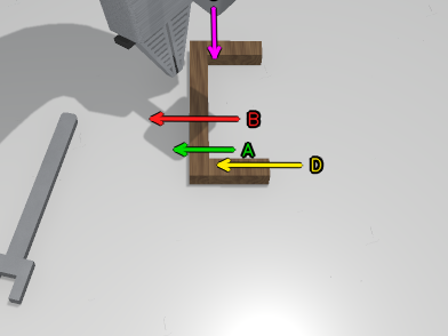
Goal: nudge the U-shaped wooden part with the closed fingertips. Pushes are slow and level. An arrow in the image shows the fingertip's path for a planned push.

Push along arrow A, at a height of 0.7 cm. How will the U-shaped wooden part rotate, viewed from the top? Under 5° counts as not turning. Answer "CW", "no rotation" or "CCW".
CW
